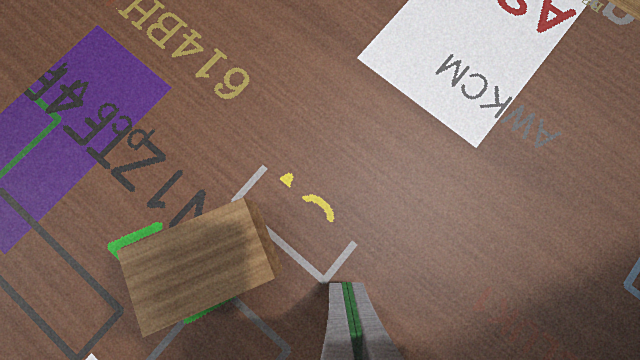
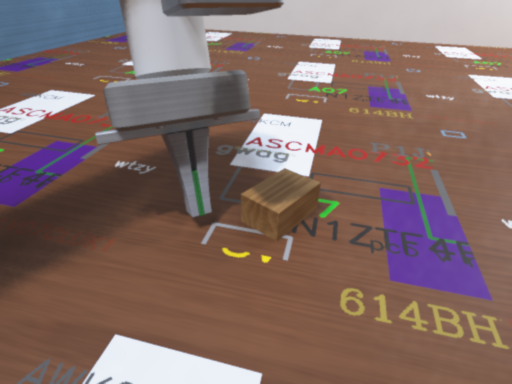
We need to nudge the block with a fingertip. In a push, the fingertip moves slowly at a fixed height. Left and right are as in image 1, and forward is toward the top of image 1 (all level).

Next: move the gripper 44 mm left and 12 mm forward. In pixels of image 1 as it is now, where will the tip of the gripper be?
[237, 267]

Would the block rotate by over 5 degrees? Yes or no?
Yes

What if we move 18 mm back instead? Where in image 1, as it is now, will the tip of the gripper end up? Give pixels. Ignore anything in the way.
[346, 351]
